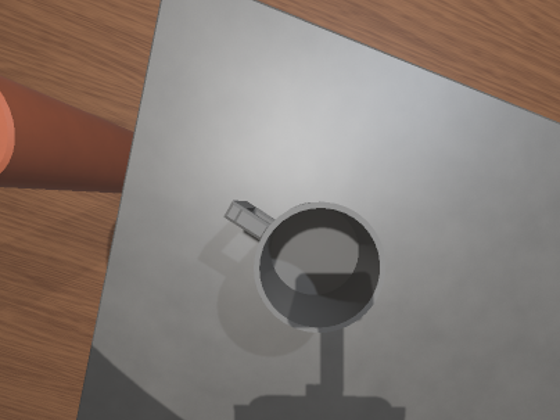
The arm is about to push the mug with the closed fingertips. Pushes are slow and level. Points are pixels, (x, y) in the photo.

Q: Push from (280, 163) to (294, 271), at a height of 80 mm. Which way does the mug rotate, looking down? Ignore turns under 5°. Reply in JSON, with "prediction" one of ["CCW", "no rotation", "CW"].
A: {"prediction": "CCW"}
